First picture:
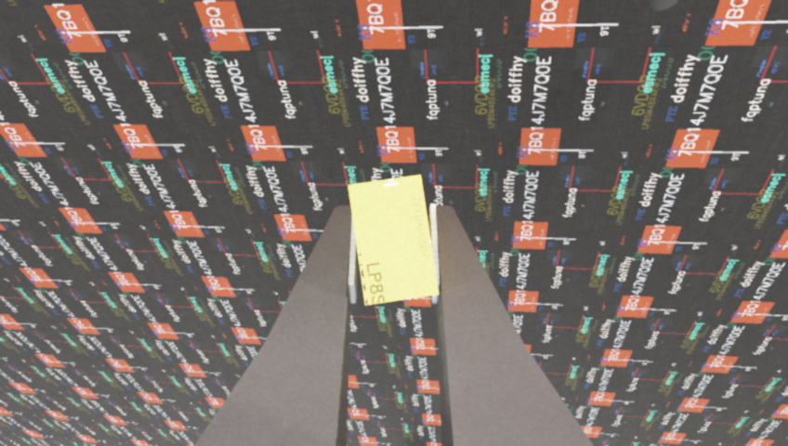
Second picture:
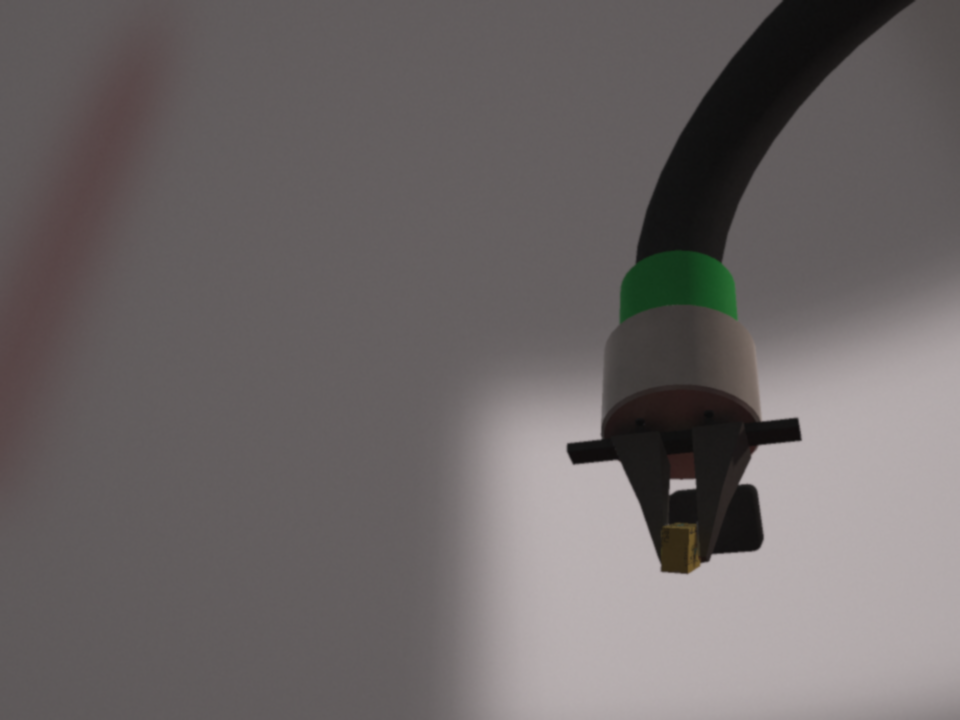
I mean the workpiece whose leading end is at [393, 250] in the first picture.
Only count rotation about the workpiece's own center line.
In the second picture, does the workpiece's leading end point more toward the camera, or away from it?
toward
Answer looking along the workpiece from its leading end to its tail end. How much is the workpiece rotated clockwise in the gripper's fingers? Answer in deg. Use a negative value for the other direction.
8.3
